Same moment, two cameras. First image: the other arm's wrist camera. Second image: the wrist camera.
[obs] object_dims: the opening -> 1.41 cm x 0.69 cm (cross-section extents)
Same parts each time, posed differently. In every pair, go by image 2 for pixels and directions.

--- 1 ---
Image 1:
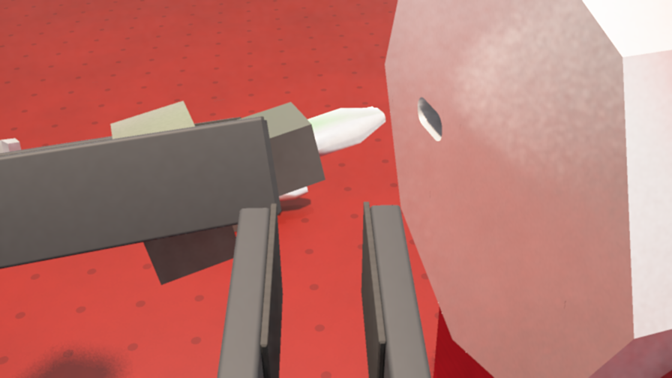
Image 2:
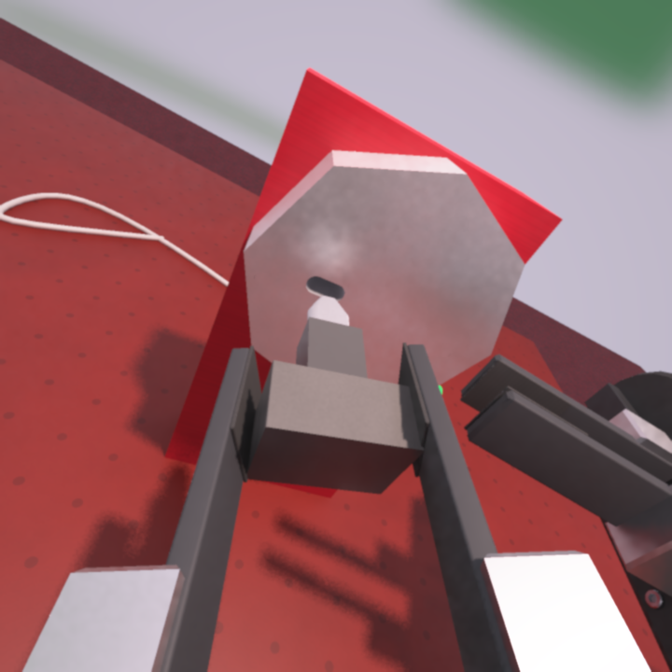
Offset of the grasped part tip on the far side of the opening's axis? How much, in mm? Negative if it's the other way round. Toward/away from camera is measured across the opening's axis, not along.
-2.6

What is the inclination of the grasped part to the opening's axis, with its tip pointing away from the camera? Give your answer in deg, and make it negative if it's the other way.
-10
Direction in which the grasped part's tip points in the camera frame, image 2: [-0.03, -0.71, 0.70]

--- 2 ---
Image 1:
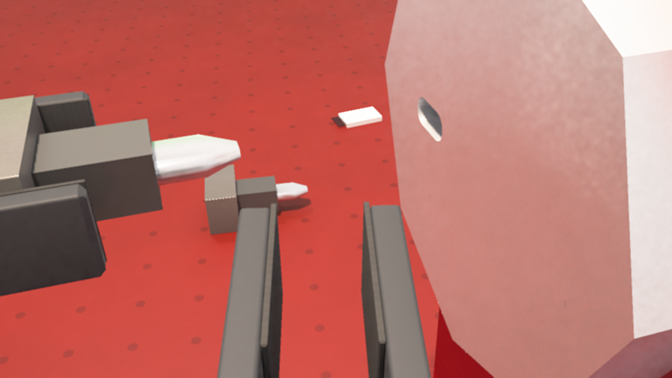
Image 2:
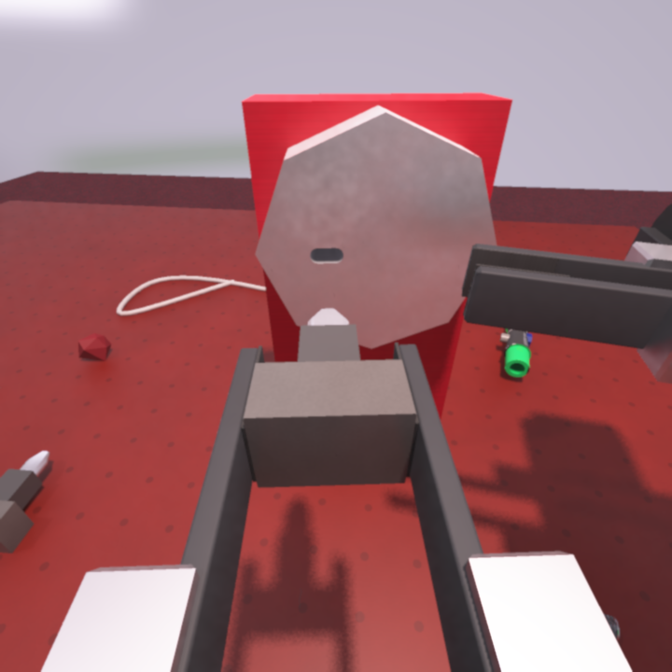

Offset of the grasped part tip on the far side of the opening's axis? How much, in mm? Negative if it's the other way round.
0.0

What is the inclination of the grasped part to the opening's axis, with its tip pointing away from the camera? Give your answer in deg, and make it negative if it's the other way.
0
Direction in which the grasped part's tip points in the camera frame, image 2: [-0.03, -0.59, 0.81]

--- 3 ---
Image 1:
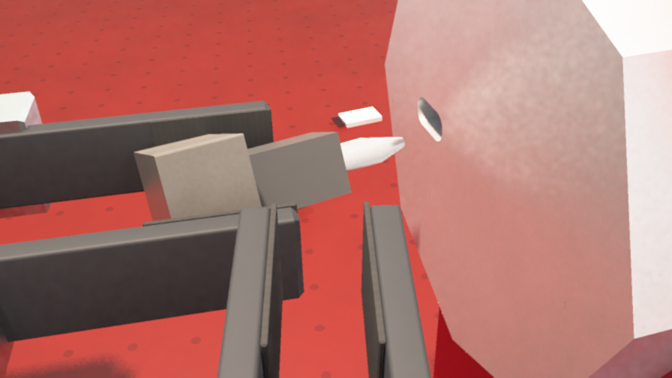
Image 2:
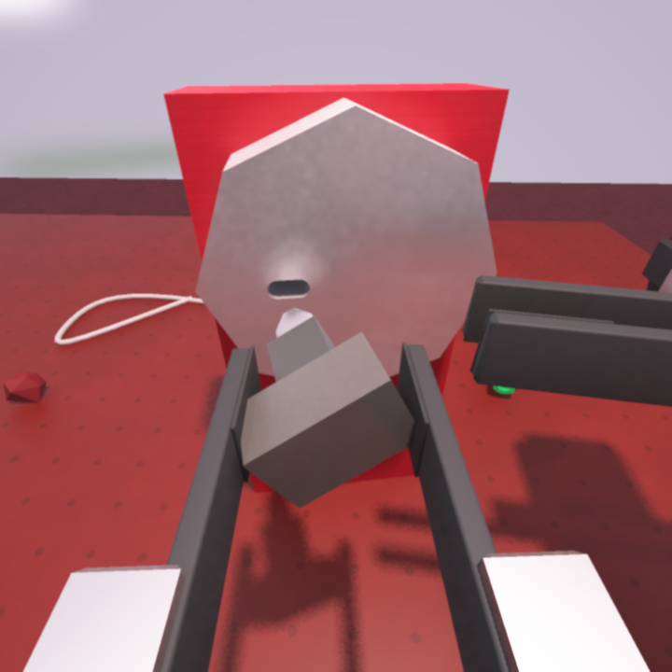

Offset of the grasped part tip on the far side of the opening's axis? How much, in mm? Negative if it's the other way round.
4.8

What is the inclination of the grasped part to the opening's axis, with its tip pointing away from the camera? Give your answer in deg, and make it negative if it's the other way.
0
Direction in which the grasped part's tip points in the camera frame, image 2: [-0.29, -0.57, 0.77]

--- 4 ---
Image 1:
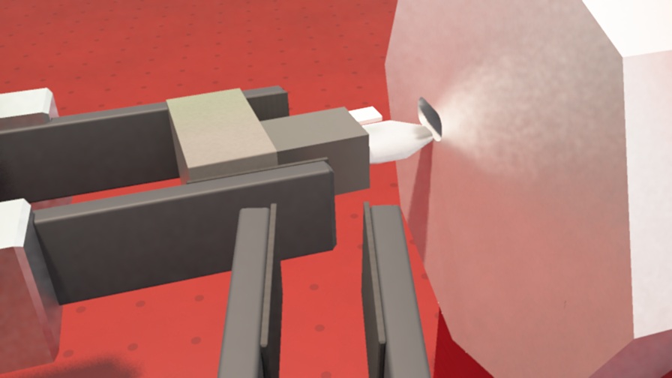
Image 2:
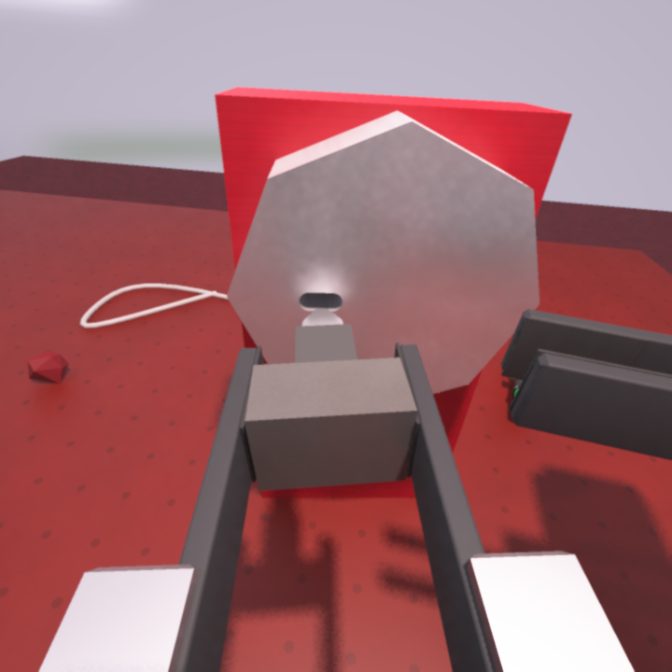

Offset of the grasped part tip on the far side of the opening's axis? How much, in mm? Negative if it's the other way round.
3.6

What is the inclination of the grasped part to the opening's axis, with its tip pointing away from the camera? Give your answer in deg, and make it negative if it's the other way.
0
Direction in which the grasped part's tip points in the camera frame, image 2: [-0.08, -0.58, 0.81]
